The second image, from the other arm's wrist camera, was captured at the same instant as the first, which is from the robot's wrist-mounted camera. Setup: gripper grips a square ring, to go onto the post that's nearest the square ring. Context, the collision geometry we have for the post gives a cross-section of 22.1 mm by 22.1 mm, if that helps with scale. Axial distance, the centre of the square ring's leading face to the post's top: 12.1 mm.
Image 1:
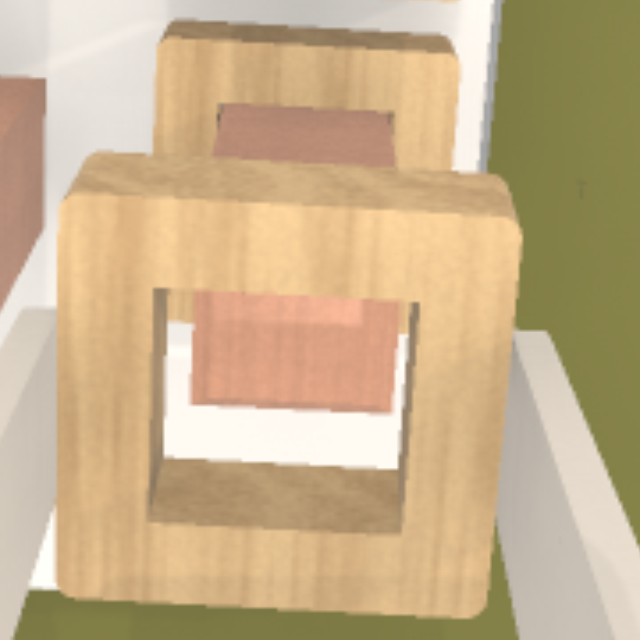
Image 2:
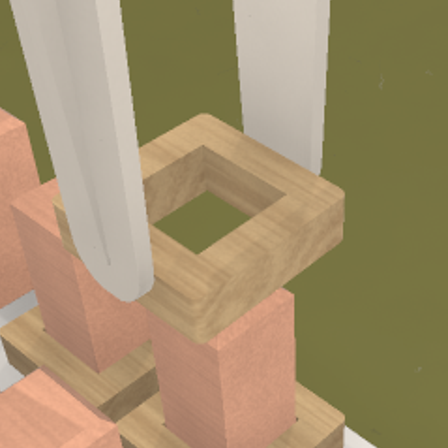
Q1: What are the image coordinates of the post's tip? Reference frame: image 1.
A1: [296, 323]
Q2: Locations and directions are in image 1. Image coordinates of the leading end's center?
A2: [286, 356]
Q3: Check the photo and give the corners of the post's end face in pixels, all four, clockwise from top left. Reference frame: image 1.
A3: [214, 239], [387, 248], [375, 405], [207, 397]
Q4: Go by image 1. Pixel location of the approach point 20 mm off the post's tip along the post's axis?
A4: [293, 413]
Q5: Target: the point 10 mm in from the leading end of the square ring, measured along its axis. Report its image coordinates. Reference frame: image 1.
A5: [281, 406]
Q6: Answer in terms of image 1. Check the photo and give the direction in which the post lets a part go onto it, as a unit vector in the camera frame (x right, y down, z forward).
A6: [-0.02, -0.25, 0.97]
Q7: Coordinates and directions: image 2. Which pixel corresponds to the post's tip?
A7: [219, 289]
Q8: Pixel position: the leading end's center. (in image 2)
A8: [204, 242]
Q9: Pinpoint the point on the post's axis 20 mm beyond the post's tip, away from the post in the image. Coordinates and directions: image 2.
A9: [212, 213]
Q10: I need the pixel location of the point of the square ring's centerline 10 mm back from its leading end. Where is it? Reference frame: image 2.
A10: [200, 202]
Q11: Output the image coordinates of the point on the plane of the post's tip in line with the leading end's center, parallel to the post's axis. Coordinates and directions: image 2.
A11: [209, 287]
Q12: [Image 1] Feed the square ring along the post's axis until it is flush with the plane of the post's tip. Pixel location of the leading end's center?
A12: [288, 306]
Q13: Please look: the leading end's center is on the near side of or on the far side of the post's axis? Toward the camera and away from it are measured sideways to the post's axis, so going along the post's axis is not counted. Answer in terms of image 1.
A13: near side
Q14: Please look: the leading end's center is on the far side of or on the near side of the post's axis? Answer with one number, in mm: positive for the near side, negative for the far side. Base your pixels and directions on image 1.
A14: 2
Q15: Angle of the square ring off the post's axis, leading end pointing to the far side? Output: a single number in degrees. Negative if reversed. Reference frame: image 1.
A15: -1.1
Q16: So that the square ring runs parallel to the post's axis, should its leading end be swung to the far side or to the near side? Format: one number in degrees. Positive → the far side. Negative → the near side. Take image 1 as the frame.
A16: 1.1
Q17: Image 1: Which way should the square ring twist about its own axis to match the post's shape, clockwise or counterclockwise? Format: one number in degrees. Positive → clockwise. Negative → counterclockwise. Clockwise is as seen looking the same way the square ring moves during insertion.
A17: 0.3
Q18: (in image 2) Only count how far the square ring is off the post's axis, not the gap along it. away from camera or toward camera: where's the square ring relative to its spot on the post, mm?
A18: away from camera, 1 mm
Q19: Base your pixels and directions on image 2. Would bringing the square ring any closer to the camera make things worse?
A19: No
